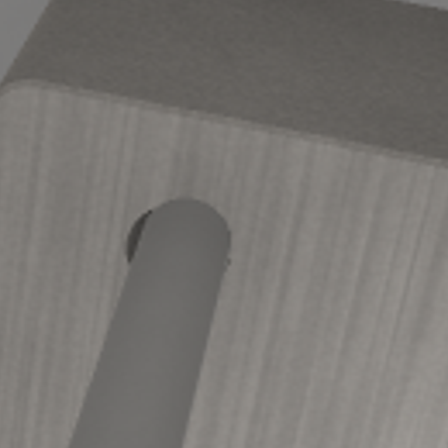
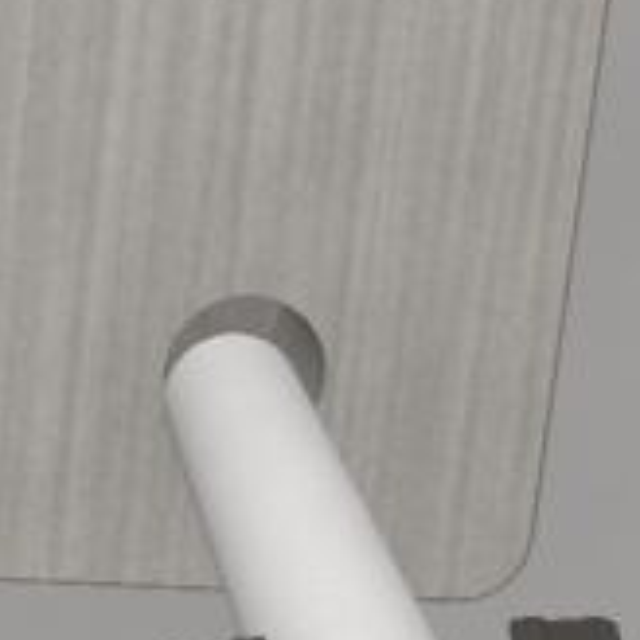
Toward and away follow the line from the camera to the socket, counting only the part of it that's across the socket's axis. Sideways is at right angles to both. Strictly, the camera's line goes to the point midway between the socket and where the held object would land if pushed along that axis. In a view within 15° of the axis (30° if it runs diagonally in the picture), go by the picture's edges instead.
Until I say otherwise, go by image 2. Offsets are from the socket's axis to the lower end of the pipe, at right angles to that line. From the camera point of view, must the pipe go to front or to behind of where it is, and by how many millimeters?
To front, 1.4 mm
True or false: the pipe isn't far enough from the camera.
False
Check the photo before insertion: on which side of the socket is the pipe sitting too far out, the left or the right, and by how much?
The left, 1.7 mm
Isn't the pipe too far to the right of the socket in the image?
No
